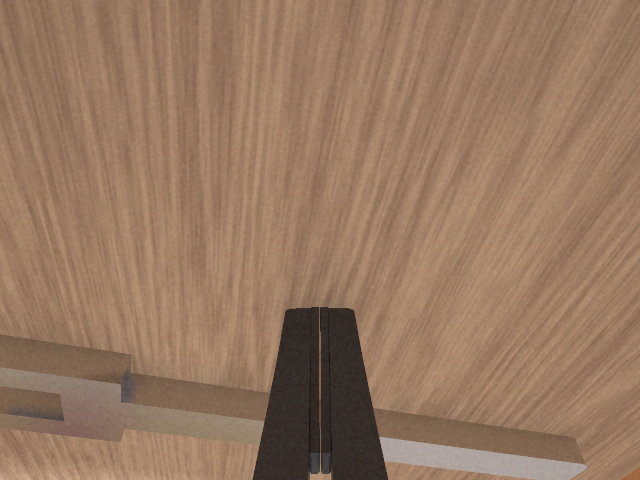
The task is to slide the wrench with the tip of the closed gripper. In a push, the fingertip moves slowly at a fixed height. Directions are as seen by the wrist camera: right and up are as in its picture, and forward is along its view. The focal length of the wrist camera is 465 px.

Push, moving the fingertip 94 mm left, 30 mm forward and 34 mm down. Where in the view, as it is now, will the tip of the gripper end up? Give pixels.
(43, 402)

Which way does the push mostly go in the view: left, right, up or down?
left

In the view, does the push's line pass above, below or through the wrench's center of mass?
Above it

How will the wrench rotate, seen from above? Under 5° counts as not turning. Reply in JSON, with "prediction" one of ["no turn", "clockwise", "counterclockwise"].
{"prediction": "counterclockwise"}
